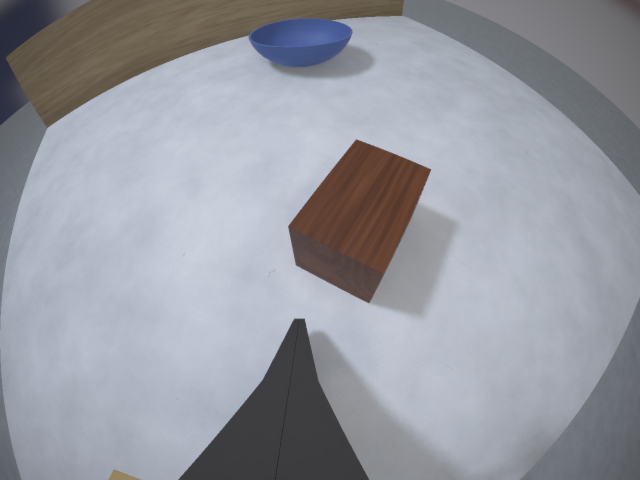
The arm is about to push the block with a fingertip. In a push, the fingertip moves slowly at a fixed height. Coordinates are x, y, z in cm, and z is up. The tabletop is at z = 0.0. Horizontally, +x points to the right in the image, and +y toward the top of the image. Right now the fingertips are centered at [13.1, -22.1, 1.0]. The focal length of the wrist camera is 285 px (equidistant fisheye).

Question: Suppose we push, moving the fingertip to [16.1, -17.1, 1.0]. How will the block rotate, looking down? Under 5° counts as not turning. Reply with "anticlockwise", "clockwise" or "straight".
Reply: straight
